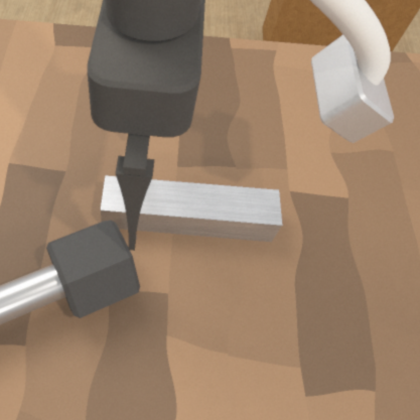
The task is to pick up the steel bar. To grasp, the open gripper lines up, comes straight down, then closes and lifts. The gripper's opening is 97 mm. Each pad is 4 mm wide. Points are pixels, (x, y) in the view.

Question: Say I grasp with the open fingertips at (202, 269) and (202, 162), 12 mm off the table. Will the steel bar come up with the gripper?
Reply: Yes
